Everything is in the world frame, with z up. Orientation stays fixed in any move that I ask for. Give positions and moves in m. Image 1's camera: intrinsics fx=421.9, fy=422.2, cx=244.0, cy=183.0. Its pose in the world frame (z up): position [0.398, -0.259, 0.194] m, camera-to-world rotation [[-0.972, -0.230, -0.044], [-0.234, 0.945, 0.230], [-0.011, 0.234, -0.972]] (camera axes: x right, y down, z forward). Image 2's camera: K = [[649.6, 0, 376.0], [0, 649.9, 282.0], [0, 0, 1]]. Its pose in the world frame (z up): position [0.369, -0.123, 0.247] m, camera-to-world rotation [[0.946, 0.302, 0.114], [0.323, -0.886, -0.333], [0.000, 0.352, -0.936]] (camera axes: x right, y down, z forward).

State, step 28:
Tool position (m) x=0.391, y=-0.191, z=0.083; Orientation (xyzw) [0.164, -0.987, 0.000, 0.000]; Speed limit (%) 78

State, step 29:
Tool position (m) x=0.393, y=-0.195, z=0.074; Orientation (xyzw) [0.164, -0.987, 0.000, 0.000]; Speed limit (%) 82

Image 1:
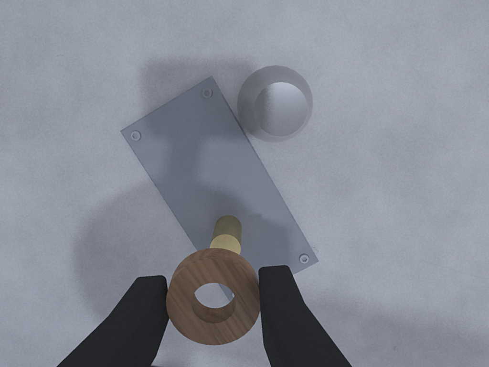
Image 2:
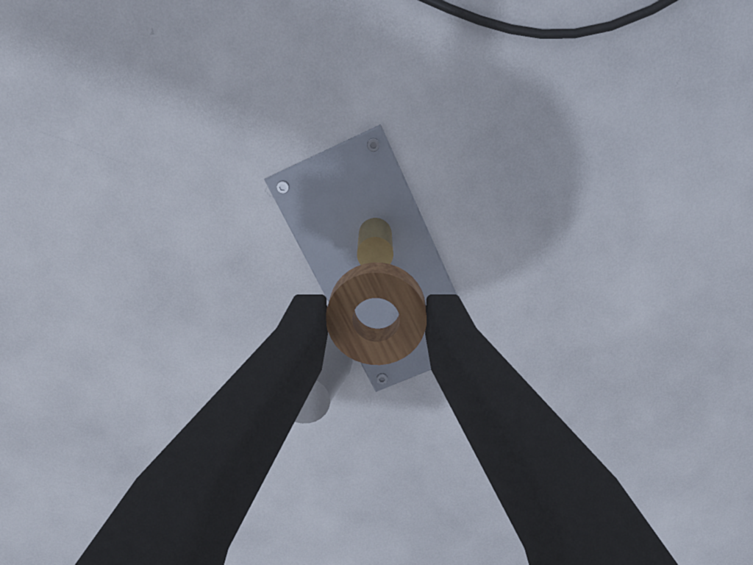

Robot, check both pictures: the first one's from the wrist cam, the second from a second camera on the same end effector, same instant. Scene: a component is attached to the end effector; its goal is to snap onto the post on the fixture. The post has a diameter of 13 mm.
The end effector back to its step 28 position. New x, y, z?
x=0.391, y=-0.191, z=0.083
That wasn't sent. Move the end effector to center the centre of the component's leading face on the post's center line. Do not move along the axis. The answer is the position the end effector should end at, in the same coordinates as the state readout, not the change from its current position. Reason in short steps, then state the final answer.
Now at x=0.393, y=-0.195, z=0.074
Move by x=-0.002, y=0.003, z=0.000
x: 0.393 - 0.002 = 0.391
y: -0.195 + 0.003 = -0.192
z: 0.074 + 0.000 = 0.074
Answer: x=0.391, y=-0.192, z=0.074
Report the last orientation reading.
[0.164, -0.987, 0.000, 0.000]
